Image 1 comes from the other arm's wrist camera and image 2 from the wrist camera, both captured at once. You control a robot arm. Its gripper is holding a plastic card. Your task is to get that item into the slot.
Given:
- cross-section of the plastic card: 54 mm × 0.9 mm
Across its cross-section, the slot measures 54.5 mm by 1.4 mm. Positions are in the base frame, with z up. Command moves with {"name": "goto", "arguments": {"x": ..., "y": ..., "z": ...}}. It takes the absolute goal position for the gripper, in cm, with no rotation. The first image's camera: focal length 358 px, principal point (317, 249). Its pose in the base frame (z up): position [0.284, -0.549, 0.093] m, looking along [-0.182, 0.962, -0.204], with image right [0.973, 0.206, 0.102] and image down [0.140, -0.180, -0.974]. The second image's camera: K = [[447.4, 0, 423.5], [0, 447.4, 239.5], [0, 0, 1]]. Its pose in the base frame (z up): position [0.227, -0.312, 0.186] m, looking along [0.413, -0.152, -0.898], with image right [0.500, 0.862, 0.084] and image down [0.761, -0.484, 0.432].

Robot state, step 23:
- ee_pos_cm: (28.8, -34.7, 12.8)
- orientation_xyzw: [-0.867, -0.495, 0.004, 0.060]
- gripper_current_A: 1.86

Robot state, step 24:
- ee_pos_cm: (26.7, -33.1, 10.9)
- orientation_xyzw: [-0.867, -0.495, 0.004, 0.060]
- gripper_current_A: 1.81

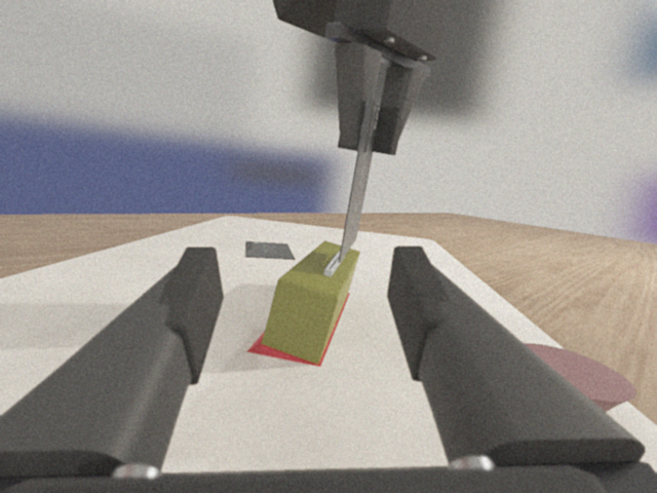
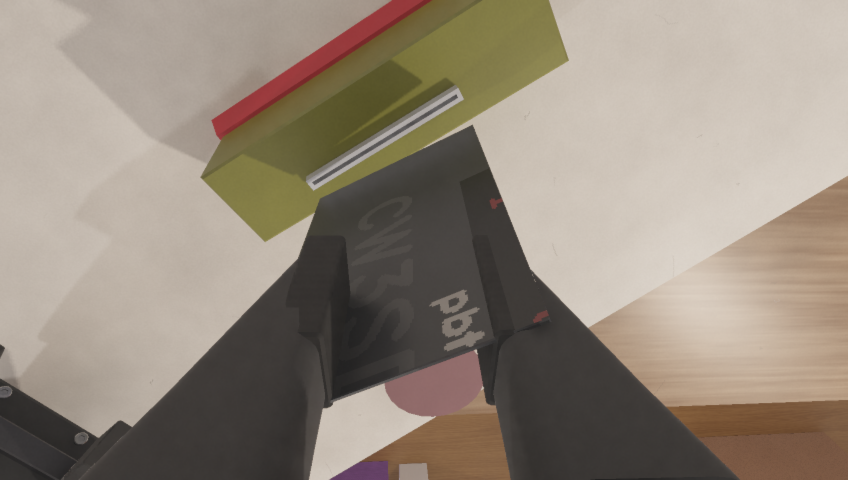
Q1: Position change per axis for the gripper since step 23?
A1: (-2.1, 1.6, -1.9)
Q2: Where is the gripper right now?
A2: (26.7, -33.1, 10.9)
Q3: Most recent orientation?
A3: [-0.867, -0.495, 0.004, 0.060]
